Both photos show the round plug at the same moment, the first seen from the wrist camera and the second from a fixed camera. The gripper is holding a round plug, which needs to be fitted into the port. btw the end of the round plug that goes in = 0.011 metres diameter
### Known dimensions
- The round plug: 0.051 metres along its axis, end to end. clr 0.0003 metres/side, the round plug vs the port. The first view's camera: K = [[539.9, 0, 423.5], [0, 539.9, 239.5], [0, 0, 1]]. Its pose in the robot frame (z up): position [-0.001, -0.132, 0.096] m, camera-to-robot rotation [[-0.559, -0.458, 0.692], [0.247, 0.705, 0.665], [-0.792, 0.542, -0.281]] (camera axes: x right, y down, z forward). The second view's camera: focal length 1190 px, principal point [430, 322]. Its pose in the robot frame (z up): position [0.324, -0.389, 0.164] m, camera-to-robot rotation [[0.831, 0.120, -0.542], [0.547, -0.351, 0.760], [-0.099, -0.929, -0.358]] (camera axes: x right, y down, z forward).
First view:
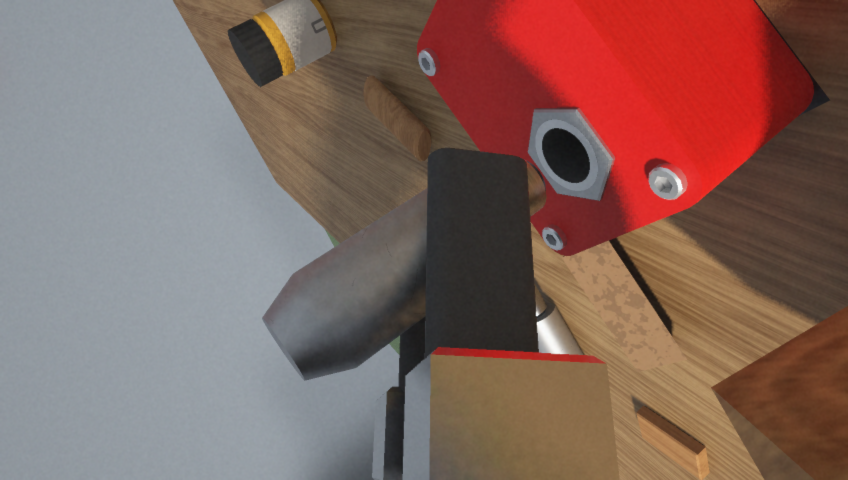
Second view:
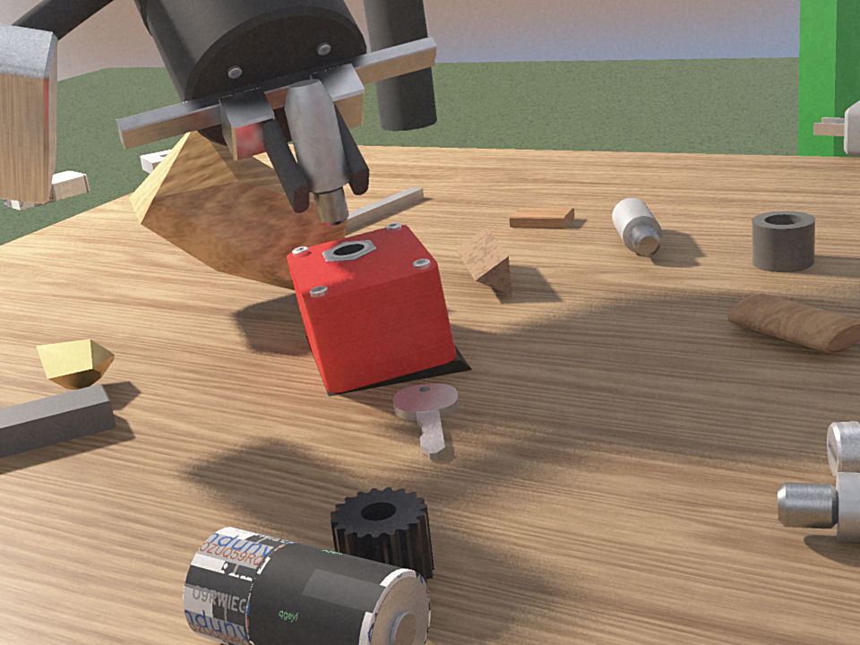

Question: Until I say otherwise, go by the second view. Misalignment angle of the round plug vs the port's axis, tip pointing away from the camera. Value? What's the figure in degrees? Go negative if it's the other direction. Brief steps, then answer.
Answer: If it were straight, the round plug would be seen about 74° from end-on
It's seen about 74° from end-on
Its rear end leans 74 - 74 = 0°
Answer: 0

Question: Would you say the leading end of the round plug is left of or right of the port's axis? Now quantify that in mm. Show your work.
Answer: Tip at [335, 222], port at [348, 249]
Gap along the axis ≈ 11.4 mm
Pushed straight in, it lands at [342, 251]
Its miss has a component of 6.9 px left
Scale that way ≈ 2.76 px/mm
Offset = 6.9 / 2.76 = 2.5 mm
Answer: left, 2.5 mm

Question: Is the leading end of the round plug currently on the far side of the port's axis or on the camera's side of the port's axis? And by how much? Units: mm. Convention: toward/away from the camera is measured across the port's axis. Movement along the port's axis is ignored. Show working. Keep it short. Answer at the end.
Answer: The second view: tip at [335, 222], port at [348, 249]
The first view: tip at [529, 179], port at [565, 156]
Let g be the gap along the axis, d the offset away from the second view's camera, and s the offset to the right in the second view
s ≈ -2.5 mm
In the second view it looks 10.7 mm out along the axis: 0.95 g + 0.3 d = 10.7
In the first view it looks -0.3 mm across the axis (down is positive): 1.0 d - 0.07 s = -0.3
Solving: g = 11.4 mm, d = -0.5 mm
Answer: camera's side, 0.5 mm
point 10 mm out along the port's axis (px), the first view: [528, 181]
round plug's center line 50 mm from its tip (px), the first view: [286, 347]
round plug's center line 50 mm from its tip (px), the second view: [304, 84]
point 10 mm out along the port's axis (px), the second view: [342, 223]
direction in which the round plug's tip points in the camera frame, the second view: [0.18, 0.91, 0.37]
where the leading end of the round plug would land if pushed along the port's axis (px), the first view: [571, 149]

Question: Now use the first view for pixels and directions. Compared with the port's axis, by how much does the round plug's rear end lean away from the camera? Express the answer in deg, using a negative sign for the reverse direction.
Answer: 1

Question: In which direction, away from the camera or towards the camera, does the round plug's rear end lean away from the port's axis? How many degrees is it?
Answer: away, 1 degree
